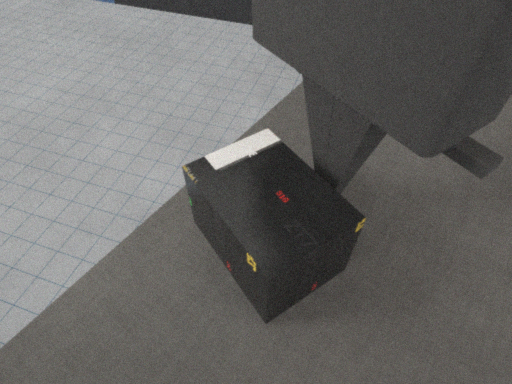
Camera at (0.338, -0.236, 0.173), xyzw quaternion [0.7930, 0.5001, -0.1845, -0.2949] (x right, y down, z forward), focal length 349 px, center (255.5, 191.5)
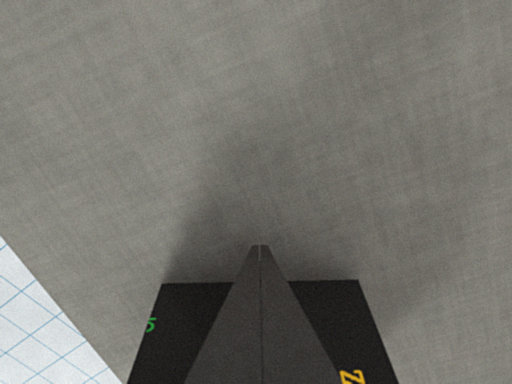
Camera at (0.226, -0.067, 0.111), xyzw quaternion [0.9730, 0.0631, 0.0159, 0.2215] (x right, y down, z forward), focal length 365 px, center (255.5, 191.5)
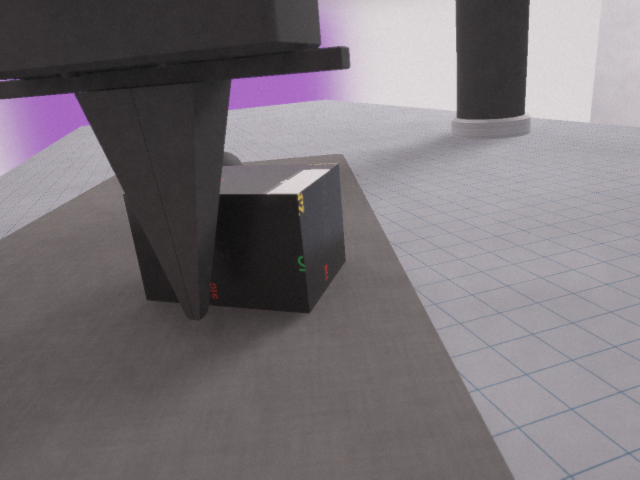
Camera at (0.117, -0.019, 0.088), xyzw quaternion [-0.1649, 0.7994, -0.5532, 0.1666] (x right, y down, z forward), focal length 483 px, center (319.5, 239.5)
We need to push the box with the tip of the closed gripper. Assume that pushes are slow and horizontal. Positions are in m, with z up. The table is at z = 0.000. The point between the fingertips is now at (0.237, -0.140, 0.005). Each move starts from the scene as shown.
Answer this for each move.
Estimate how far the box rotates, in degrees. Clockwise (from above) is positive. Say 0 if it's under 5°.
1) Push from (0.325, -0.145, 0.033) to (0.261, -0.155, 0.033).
-14
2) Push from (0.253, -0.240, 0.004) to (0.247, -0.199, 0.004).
0
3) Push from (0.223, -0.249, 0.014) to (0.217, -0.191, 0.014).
27
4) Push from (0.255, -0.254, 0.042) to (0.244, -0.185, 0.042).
0
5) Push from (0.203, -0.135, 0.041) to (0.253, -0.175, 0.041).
14
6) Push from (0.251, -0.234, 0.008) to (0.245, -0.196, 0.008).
0
